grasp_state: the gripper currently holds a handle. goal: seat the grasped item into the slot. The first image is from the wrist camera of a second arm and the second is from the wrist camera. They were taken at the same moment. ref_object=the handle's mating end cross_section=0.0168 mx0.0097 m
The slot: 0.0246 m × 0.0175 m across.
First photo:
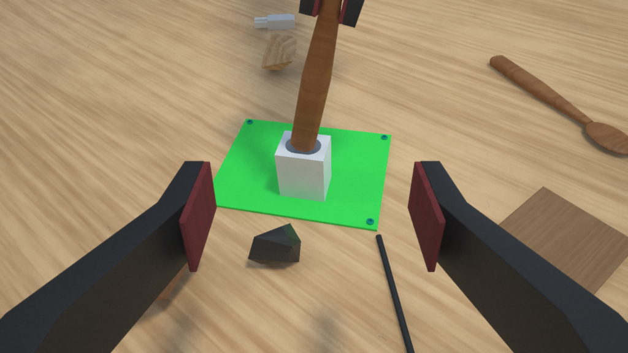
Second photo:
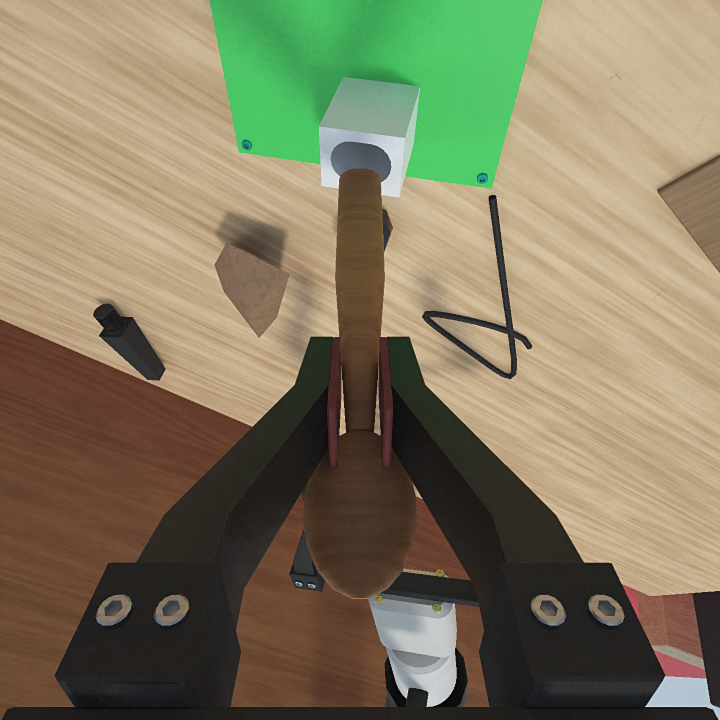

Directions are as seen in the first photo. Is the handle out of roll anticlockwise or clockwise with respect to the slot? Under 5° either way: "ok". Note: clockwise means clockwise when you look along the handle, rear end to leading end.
ok
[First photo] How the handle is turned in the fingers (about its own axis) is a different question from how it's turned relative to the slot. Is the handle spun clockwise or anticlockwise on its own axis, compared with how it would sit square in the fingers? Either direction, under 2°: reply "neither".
neither
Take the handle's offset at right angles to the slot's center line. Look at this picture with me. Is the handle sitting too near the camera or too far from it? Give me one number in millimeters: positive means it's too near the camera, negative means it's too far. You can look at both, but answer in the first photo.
+4 mm
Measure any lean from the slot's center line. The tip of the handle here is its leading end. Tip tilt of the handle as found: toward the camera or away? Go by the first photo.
As found, the tip is tilted 4.0° away from the camera.
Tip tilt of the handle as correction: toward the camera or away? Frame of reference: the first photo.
As correction, the tip should be tilted 4.0° toward the camera.
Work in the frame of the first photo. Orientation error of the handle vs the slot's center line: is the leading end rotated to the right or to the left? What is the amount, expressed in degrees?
Left, 11.5°
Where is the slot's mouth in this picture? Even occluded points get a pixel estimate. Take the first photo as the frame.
[303, 145]
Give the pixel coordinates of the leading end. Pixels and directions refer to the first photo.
[301, 148]
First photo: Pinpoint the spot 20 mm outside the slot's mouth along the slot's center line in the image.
[301, 121]
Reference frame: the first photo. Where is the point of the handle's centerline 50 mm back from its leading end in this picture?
[314, 87]
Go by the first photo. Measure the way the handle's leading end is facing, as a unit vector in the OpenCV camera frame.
[-0.16, 0.64, 0.75]
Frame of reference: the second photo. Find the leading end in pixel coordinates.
[360, 174]
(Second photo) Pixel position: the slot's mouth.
[360, 163]
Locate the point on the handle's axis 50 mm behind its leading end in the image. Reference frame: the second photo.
[360, 262]
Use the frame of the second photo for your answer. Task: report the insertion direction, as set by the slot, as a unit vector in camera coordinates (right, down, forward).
[0.21, -0.79, 0.57]
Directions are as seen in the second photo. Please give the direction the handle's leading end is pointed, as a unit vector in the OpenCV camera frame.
[0.00, -0.82, 0.58]
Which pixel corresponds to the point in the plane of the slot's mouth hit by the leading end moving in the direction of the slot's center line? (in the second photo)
[360, 173]
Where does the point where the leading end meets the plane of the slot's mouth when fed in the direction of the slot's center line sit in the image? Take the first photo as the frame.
[301, 149]
